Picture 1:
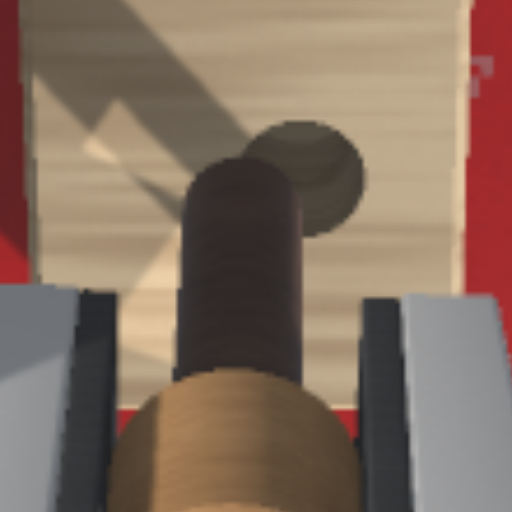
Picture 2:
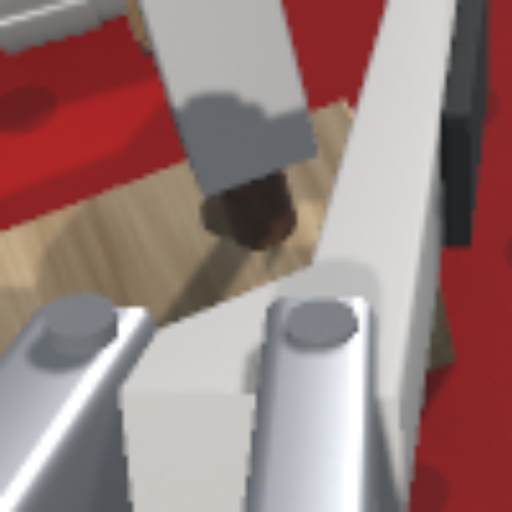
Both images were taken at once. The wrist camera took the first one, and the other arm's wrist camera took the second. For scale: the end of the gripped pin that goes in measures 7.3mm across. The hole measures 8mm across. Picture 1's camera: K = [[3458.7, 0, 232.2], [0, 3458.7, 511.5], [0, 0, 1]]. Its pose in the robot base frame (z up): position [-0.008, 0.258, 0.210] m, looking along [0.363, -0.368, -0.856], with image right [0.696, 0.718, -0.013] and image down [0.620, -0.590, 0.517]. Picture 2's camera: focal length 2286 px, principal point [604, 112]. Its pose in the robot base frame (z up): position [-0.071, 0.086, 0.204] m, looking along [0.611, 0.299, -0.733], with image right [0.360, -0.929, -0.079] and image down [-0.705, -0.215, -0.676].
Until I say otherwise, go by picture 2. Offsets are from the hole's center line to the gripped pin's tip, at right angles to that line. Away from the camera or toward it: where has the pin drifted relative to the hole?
Toward it
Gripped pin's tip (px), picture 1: [242, 210]
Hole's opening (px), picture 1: [300, 179]
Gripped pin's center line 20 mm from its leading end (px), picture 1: [238, 367]
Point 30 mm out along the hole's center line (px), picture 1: [302, 421]
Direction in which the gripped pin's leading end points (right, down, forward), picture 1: [0.01, -0.52, 0.86]
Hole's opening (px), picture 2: [235, 209]
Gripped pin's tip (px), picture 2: [263, 223]
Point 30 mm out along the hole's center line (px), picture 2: [175, 14]
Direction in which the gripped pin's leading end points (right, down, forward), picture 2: [0.08, 0.68, 0.73]
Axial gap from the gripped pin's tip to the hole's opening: 0 mm
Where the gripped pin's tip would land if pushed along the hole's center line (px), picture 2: [263, 224]
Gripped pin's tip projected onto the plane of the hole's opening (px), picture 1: [242, 209]
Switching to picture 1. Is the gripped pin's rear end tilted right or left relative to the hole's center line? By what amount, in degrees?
0 degrees
